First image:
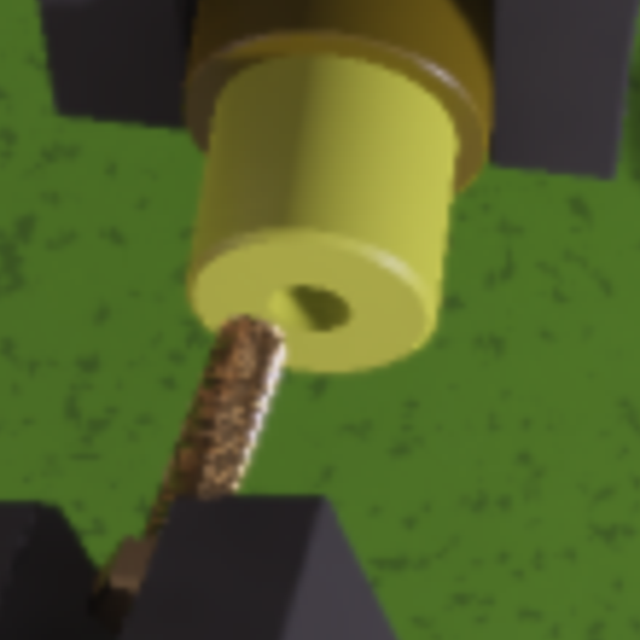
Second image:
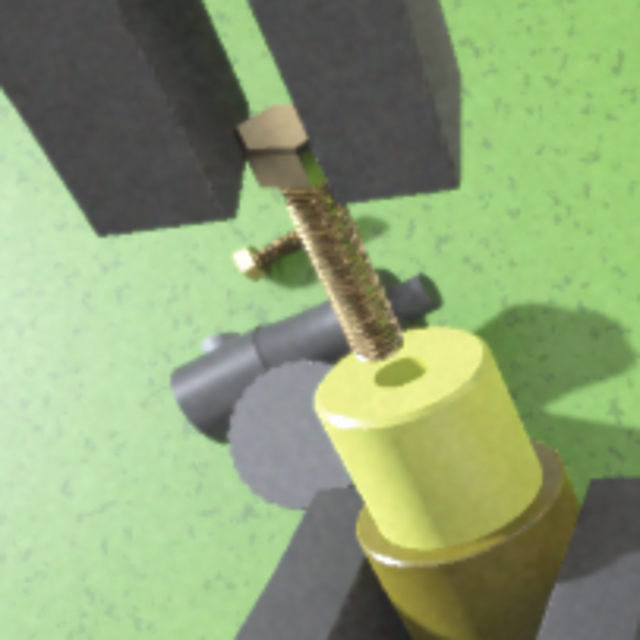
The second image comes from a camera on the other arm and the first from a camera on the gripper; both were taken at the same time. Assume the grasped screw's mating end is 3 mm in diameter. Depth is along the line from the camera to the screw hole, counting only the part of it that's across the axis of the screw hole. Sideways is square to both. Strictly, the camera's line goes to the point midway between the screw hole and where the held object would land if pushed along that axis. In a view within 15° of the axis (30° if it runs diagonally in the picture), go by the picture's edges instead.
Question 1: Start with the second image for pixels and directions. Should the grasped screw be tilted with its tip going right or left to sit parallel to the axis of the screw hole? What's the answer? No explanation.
right

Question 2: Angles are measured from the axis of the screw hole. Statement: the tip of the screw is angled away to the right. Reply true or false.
false

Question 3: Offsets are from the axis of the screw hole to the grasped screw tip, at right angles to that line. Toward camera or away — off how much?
4.0 mm toward the camera.

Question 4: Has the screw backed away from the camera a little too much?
No

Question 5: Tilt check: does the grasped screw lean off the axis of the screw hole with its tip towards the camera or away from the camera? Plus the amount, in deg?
10° away
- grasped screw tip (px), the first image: (253, 336)
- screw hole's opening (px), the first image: (311, 308)
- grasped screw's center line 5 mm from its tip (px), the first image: (223, 419)
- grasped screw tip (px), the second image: (380, 347)
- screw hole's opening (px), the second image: (401, 372)
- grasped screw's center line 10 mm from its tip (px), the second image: (322, 217)
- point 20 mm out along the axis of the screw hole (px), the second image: (264, 88)
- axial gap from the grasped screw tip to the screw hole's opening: 4.3 mm
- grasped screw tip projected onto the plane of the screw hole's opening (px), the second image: (407, 403)
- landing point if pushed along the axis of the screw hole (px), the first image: (265, 259)
